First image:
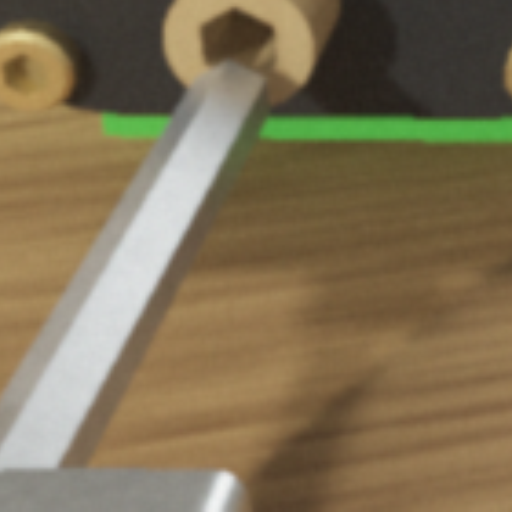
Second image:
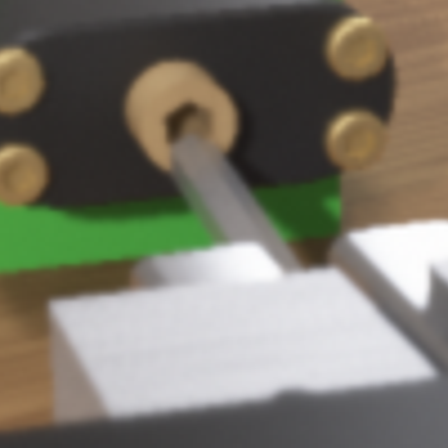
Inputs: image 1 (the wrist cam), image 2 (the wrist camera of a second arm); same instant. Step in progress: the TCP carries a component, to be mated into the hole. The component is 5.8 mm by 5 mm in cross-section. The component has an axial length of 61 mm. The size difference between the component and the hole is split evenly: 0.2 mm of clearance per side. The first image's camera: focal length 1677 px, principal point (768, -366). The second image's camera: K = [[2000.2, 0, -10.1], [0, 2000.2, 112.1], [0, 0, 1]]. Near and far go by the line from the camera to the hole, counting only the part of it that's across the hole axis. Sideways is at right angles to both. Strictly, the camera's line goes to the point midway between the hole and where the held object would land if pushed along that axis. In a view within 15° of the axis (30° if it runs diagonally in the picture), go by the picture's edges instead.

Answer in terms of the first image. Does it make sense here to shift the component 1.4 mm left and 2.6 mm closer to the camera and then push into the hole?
No. Swing the component's back end 3° closer to the camera, pivoting on its leading end. Then make that move, and guide it straight in.
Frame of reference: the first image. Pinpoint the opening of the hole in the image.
(238, 45)
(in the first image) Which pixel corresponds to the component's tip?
(235, 92)
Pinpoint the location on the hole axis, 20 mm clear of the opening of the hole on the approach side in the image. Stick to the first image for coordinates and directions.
(128, 228)
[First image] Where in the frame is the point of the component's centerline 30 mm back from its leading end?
(43, 431)
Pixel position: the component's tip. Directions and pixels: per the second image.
(191, 156)
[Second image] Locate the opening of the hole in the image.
(188, 126)
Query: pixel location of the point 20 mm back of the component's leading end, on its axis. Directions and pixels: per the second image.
(241, 231)
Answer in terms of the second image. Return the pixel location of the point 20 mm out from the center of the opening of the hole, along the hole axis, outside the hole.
(241, 191)
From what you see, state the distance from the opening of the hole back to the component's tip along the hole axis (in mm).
1.3 mm
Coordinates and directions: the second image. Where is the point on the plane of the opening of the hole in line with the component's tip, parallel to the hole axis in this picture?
(188, 152)
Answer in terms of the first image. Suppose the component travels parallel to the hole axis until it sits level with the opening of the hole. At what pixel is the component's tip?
(241, 81)
